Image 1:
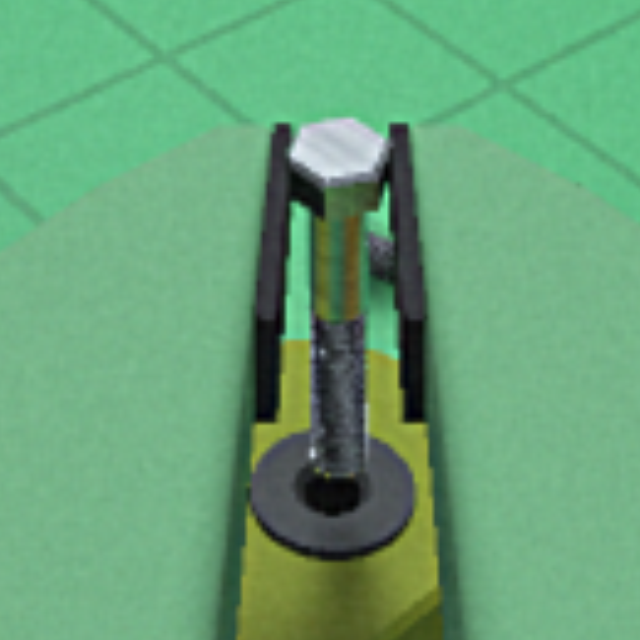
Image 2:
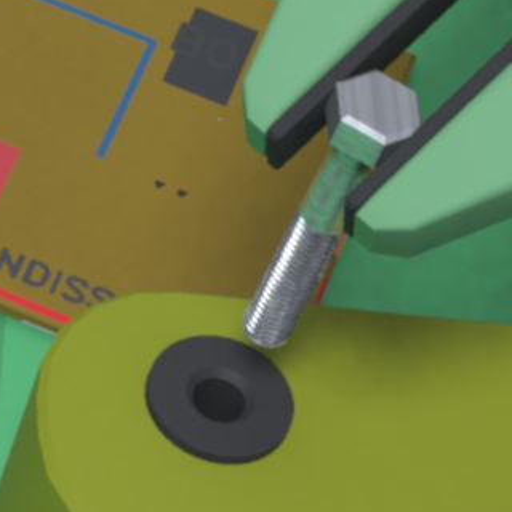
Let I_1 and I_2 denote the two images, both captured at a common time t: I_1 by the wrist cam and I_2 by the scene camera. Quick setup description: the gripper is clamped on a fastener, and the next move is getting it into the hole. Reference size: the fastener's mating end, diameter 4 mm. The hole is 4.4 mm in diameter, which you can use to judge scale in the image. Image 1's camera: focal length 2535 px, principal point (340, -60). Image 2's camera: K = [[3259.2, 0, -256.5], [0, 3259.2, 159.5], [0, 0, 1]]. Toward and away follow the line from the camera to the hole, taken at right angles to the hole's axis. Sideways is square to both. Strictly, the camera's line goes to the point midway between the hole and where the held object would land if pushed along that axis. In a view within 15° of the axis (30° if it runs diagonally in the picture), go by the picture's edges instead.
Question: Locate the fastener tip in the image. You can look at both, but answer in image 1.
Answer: (338, 458)
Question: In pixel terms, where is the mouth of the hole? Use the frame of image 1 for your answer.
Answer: (332, 487)
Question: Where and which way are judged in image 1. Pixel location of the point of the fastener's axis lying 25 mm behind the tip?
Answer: (337, 189)
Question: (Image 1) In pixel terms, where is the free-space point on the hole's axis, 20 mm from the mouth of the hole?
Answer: (344, 281)
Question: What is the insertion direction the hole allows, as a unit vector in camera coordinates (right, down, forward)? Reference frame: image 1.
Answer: [-0.04, 0.82, 0.57]
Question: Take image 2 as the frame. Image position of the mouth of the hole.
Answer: (221, 395)
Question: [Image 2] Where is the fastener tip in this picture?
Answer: (265, 328)
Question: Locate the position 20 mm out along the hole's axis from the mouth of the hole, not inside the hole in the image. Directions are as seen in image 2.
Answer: (286, 242)
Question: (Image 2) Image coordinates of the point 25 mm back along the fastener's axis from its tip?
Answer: (366, 133)
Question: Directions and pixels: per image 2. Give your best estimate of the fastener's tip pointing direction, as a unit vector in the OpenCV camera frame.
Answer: [-0.18, 0.62, 0.77]
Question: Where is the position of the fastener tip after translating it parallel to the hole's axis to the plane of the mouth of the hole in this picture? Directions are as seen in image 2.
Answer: (245, 374)
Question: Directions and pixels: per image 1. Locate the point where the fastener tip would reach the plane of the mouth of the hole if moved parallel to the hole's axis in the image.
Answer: (334, 520)
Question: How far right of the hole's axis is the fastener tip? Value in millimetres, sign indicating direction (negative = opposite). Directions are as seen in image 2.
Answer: 1
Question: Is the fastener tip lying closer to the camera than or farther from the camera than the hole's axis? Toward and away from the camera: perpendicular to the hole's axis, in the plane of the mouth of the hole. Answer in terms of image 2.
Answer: farther
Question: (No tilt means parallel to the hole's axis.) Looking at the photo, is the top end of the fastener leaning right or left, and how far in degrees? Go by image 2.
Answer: Right, 3°
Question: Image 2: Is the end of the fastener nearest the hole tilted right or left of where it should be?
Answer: left
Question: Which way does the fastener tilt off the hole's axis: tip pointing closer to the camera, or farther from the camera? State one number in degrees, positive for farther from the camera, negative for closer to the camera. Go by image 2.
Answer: 0
